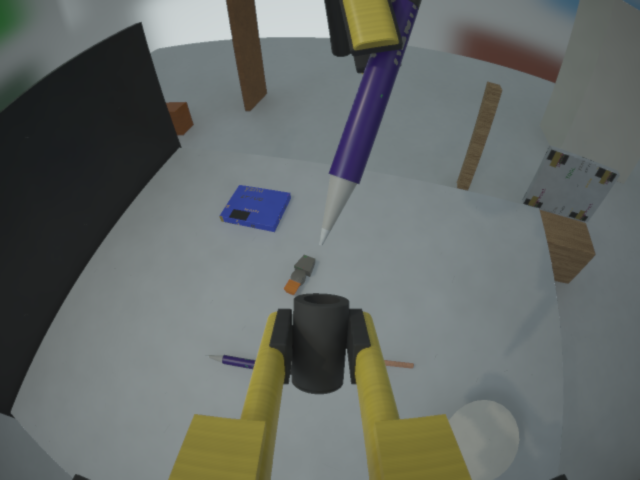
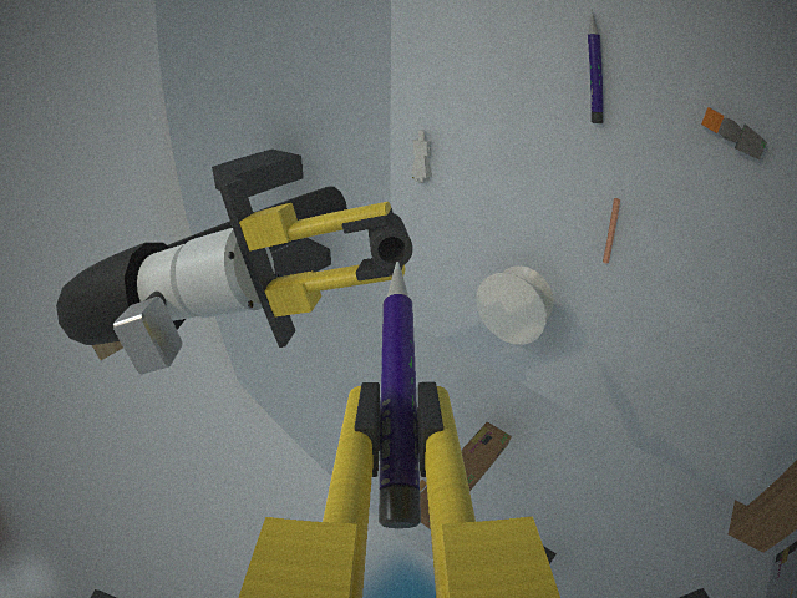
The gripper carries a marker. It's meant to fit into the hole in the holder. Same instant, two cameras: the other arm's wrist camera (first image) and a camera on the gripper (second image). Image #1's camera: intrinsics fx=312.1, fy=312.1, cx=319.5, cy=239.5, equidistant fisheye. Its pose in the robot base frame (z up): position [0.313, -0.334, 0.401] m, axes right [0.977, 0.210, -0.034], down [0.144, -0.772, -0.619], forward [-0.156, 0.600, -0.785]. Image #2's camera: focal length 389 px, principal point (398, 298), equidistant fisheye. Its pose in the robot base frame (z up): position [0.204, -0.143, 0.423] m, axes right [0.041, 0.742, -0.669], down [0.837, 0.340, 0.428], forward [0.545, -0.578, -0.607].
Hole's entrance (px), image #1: (321, 299)
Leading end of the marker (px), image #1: (320, 245)
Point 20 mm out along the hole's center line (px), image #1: (324, 251)
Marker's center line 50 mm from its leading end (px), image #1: (361, 128)
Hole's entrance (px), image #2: (392, 250)
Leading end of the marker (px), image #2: (397, 262)
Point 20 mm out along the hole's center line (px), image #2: (395, 264)
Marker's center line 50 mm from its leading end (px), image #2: (398, 343)
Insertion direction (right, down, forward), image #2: [-0.11, -0.46, 0.88]
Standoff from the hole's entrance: 22 mm
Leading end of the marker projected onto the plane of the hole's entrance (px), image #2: (393, 247)
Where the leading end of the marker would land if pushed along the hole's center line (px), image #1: (318, 298)
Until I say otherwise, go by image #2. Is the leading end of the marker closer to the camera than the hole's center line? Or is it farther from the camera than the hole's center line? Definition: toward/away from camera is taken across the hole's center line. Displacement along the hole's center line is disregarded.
Closer
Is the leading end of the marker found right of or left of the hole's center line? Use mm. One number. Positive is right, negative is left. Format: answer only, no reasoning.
1
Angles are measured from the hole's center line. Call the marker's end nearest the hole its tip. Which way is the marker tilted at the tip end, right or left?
Right
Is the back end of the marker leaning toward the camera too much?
No
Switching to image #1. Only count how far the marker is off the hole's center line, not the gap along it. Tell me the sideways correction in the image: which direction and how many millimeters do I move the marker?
Right, 1 mm
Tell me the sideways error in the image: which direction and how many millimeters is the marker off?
Left, 1 mm
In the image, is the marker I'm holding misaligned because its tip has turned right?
No
